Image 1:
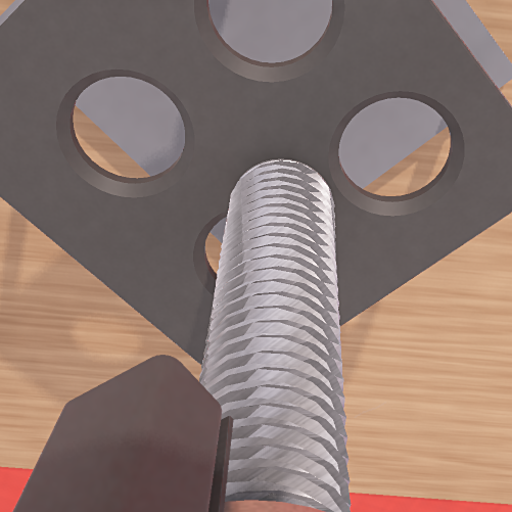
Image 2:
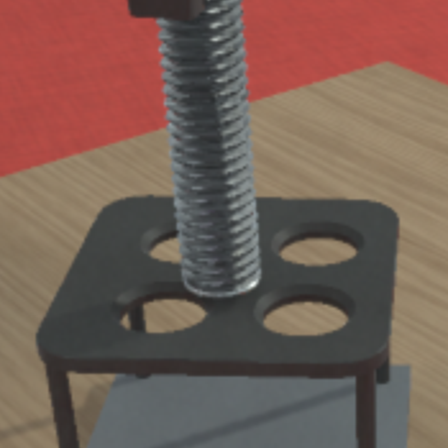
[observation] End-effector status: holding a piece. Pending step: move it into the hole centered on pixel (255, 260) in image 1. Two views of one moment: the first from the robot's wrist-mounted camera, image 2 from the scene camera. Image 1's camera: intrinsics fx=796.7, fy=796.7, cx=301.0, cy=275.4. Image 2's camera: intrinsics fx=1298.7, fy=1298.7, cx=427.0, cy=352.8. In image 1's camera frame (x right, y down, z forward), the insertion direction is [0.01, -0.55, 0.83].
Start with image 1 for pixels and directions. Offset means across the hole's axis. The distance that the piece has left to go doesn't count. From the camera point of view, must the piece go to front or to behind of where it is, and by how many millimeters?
To behind, 15.3 mm
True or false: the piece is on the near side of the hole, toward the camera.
True
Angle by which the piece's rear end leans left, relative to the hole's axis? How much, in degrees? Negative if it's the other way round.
0
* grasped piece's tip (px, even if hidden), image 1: [282, 204]
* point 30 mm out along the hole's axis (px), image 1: [246, 353]
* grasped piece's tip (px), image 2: [222, 280]
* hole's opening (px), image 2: [162, 306]
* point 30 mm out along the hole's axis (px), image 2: [150, 196]
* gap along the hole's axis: 0.33 cm
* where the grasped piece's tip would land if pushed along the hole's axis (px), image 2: [223, 292]
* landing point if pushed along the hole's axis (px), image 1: [282, 195]
